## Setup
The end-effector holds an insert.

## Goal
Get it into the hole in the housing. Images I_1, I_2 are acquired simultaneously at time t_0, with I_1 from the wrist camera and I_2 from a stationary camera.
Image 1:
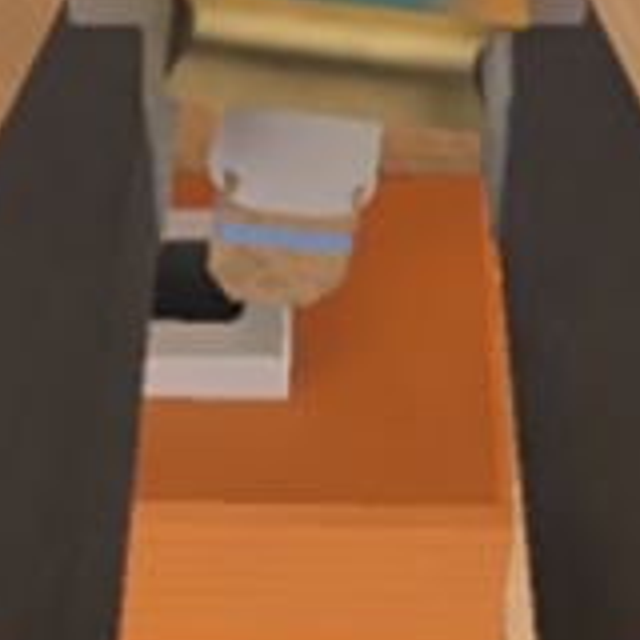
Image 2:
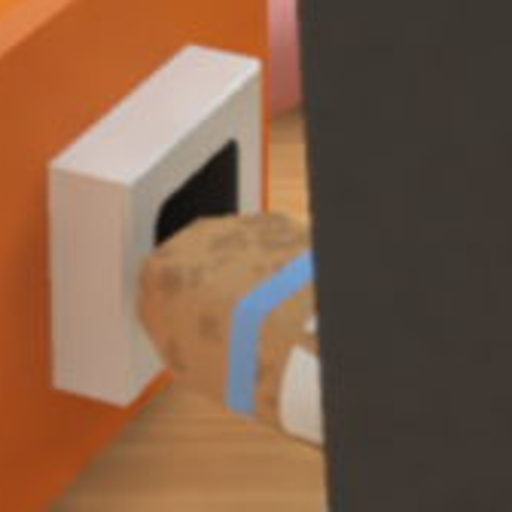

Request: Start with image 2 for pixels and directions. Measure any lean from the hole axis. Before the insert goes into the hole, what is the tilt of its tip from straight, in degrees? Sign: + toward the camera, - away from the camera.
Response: -5°

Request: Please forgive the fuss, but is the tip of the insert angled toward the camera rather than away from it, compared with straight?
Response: No

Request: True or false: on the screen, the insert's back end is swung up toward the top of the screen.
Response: False

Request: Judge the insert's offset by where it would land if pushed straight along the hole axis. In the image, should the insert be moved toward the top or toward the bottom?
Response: Top

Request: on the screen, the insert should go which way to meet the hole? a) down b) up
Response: b

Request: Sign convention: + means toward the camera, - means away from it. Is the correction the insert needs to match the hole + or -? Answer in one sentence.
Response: The correction is -.

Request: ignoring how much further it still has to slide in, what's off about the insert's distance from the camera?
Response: it's too close
